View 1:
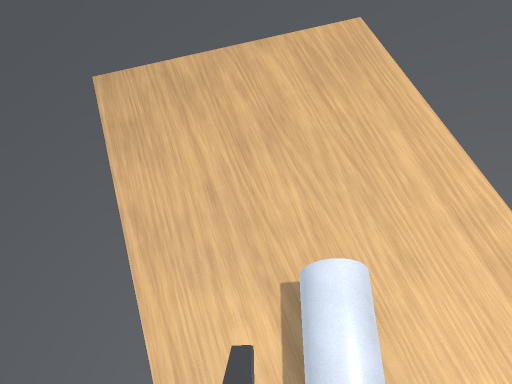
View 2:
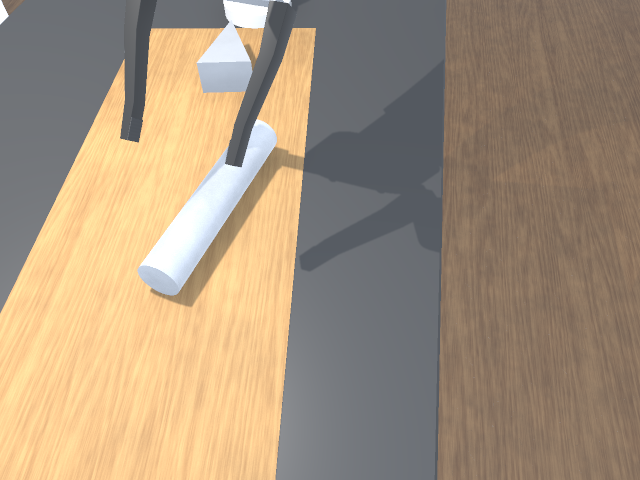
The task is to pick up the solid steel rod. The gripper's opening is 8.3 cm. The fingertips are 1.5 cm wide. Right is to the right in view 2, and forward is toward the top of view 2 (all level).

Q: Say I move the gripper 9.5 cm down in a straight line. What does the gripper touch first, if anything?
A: The table
